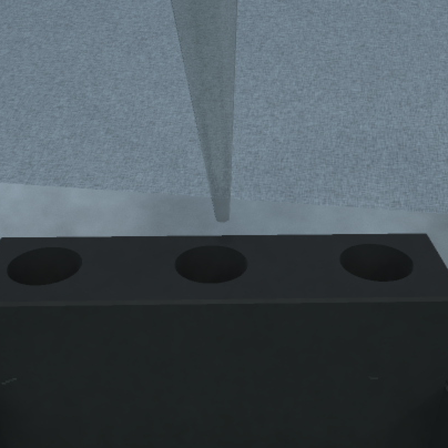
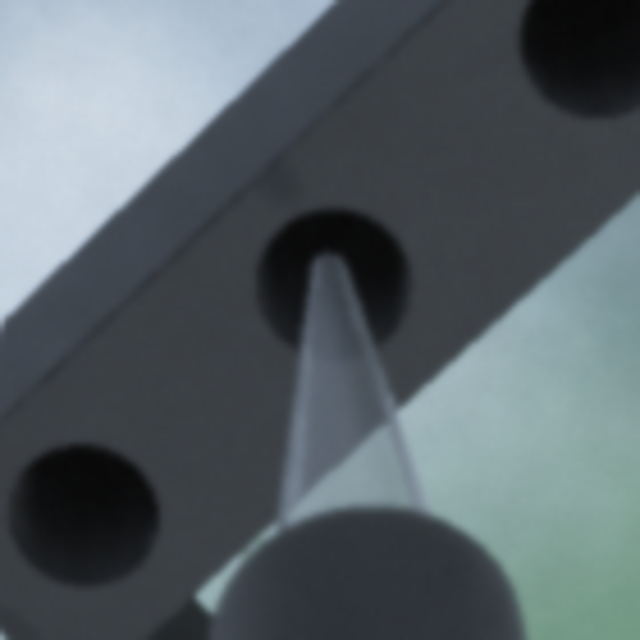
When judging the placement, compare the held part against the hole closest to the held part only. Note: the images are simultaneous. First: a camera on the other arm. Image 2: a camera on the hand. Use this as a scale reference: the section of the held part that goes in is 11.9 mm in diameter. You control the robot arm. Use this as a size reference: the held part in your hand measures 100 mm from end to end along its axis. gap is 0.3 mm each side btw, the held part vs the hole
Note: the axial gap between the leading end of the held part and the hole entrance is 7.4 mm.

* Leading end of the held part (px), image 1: (222, 218)
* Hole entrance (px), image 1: (211, 263)
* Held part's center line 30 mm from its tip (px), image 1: (207, 35)
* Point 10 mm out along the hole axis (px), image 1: (210, 210)
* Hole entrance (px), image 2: (333, 284)
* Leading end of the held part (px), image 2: (329, 269)
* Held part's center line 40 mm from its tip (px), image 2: (355, 525)
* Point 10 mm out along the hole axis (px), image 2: (331, 318)
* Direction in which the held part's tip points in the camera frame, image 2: [-0.07, -0.48, 0.88]
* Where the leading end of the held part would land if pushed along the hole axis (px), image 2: (331, 246)
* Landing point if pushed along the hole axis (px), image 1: (222, 256)

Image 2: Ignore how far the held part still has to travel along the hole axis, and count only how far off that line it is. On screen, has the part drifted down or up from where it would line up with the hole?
Up

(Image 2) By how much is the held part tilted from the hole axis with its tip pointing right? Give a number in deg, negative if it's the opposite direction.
-3.3

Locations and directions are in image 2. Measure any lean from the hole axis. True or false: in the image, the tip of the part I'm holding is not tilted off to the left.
False

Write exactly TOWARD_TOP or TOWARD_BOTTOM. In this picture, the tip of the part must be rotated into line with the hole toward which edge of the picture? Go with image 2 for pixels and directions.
TOWARD_BOTTOM

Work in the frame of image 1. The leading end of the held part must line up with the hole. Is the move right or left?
Left

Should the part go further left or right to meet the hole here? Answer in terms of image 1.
left
